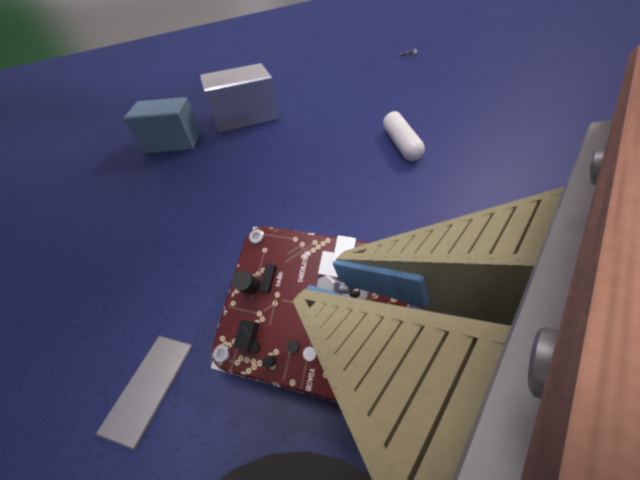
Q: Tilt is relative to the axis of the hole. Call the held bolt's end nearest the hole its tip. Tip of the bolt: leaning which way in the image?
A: Right
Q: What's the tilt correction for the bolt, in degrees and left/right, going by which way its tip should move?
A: 19° left
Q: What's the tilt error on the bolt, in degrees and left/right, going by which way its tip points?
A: 19° right
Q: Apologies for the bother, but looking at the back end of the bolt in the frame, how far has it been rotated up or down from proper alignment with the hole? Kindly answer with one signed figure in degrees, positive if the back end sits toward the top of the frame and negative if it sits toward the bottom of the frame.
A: -7°
